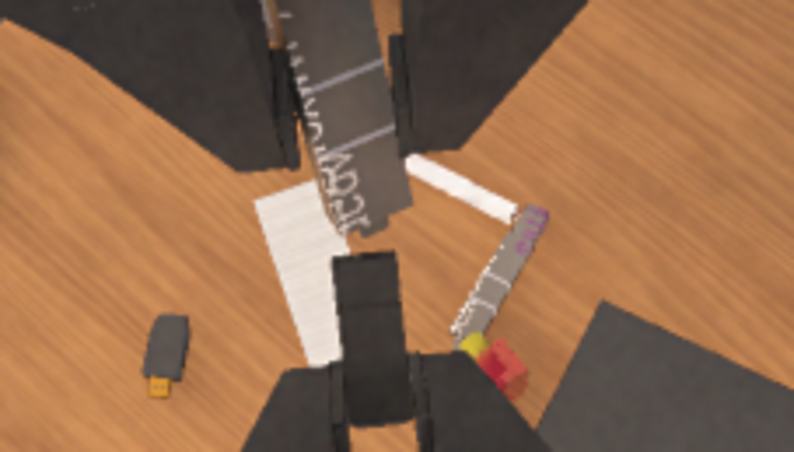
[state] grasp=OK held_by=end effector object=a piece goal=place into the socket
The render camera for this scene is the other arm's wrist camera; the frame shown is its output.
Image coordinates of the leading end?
x=374, y=232

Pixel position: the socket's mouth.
x=363, y=256

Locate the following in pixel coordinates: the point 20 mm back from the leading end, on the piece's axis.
x=347, y=122

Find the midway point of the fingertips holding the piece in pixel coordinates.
x=346, y=131

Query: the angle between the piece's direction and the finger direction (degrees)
28 degrees

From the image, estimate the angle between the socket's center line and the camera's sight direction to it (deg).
74 degrees

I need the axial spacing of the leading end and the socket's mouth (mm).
1.9 mm

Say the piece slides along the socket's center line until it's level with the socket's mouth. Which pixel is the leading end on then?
x=376, y=246

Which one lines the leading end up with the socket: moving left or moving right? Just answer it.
Left

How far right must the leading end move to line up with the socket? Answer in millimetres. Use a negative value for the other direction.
-1.8

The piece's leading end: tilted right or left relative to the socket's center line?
Right

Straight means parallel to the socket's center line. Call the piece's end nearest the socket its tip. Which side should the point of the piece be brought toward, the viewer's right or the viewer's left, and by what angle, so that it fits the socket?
The viewer's left, 5°

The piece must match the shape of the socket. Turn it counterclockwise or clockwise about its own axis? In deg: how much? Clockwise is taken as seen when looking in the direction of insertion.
Hard to tell from this view: probably between 43 degrees clockwise and 7 degrees counterclockwise. I'd look again from closer, or from another side.

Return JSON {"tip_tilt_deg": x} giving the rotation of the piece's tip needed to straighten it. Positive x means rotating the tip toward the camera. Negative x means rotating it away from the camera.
{"tip_tilt_deg": 31}

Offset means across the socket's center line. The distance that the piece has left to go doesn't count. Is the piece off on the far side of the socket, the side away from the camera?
Yes

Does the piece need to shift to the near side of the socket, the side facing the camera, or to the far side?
near
